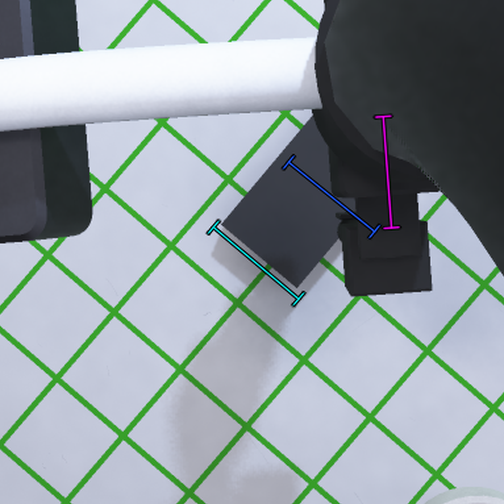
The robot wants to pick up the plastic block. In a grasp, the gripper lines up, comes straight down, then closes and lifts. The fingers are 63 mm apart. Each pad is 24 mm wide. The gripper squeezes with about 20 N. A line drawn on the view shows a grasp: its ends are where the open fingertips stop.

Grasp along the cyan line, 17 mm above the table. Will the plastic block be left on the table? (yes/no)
no
